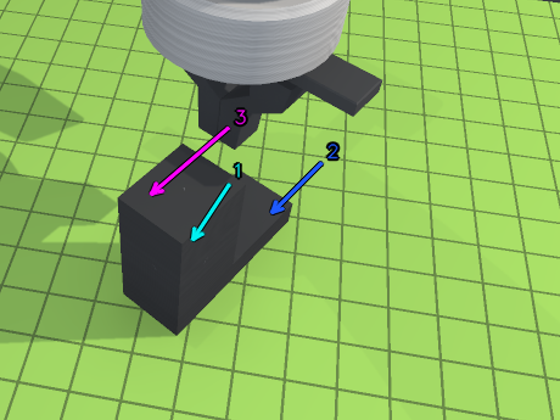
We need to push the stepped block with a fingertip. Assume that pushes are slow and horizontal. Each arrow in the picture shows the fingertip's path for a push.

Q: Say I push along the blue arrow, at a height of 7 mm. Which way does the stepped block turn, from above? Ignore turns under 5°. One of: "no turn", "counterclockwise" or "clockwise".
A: no turn
